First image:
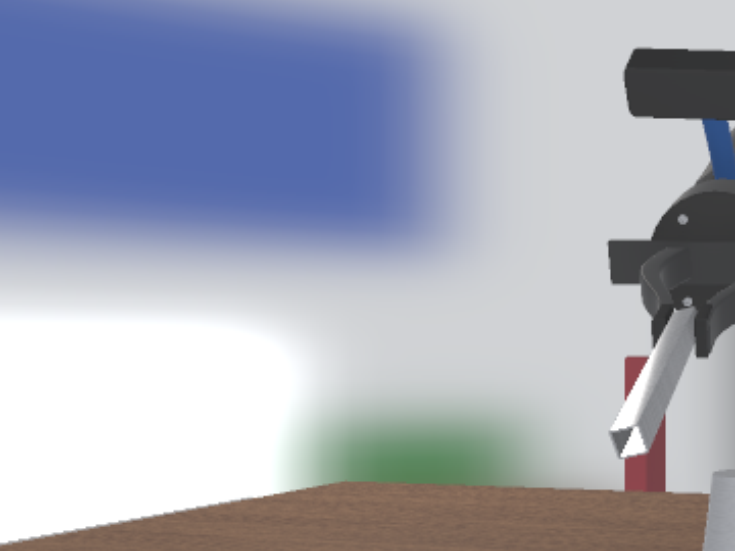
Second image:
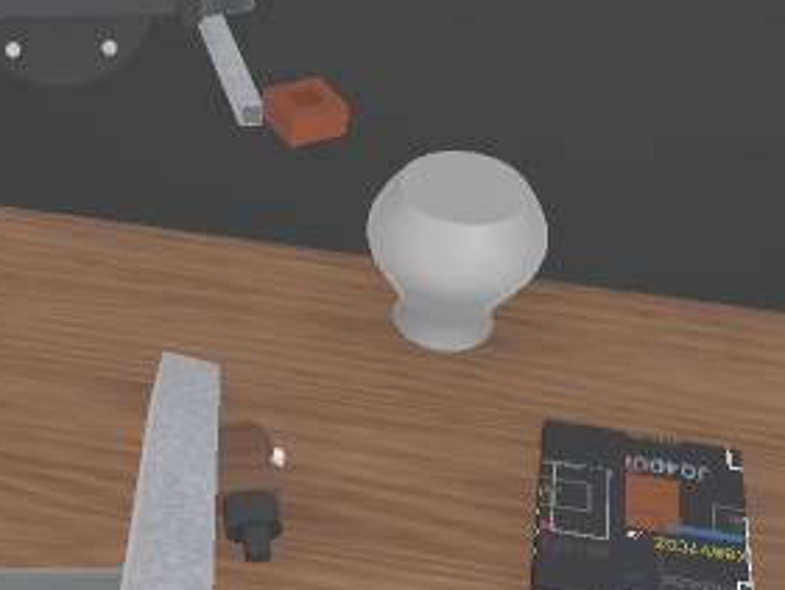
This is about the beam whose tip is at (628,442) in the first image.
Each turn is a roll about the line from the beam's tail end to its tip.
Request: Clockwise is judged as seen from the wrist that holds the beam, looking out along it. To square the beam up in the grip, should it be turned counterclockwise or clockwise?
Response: Counterclockwise

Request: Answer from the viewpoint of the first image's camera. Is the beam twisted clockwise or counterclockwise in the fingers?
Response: Counterclockwise

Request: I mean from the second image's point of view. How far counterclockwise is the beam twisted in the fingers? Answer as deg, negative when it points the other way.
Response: -14

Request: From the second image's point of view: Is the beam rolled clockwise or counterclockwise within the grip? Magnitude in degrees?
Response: Clockwise, 14 degrees
